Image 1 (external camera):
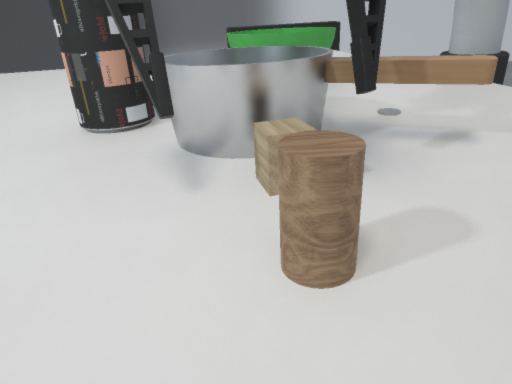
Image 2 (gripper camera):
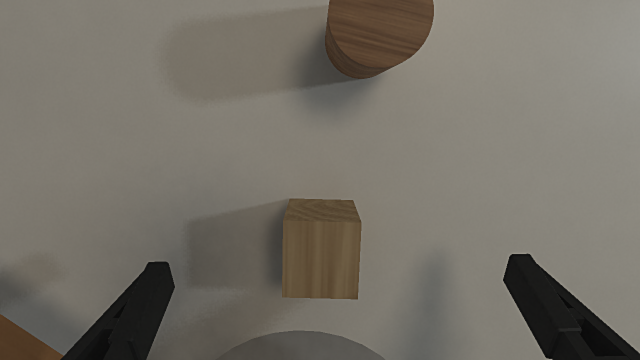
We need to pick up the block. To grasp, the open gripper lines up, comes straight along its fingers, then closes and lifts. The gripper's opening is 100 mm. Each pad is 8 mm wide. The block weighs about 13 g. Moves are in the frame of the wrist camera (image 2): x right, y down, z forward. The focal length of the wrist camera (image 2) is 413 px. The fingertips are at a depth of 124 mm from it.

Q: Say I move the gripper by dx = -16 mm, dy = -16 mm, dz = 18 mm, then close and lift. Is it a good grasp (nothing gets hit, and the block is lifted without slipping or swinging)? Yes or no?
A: Yes

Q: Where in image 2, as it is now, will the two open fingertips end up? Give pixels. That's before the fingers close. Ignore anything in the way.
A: (146, 216) and (436, 209)

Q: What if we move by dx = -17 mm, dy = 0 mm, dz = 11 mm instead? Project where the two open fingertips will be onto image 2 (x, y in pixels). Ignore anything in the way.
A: (133, 266) and (439, 260)

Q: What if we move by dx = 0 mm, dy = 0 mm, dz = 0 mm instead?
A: (172, 273) and (505, 266)

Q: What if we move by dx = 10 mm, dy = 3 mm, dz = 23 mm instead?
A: (223, 268) and (505, 262)

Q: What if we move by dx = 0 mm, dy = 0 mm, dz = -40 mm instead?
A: (101, 319) and (594, 309)

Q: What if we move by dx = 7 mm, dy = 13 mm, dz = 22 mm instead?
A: (214, 297) and (496, 291)
